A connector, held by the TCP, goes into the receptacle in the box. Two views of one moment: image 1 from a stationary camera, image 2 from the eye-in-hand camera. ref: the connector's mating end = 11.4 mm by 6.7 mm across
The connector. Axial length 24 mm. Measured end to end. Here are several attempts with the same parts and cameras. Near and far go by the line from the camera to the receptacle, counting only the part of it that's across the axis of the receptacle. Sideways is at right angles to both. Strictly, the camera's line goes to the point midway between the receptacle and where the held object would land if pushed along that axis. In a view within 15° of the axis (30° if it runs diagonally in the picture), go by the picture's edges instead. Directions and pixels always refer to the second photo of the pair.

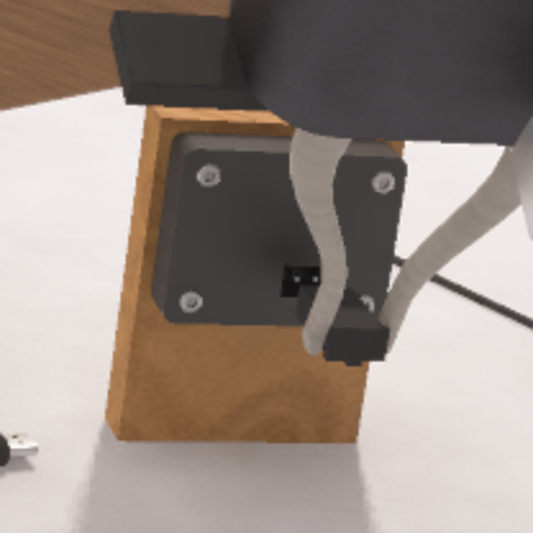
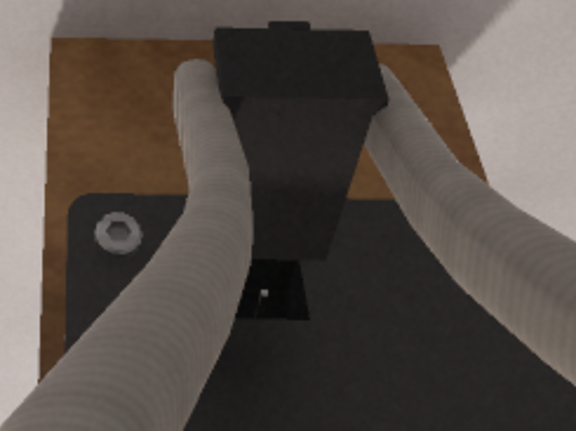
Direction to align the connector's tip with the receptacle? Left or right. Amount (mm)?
0.0 mm
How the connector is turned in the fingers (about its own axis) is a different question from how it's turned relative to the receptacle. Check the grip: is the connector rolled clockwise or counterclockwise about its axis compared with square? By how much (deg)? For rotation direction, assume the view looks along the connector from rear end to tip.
0.0°
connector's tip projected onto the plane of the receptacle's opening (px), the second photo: x=246, y=284
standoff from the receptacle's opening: 10.5 mm

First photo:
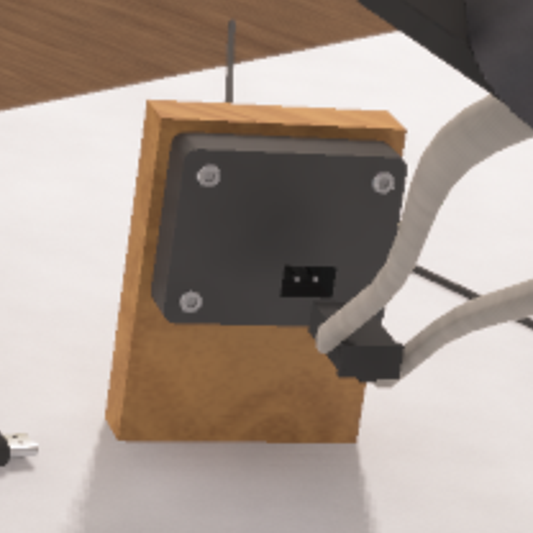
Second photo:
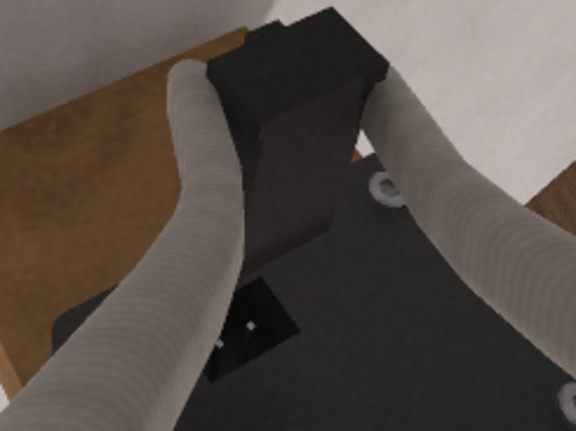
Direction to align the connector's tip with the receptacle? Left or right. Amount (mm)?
0.0 mm
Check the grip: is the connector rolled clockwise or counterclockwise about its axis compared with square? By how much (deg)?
counterclockwise, 29.3°
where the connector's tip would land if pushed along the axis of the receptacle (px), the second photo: x=237, y=328
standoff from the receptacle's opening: 19.5 mm
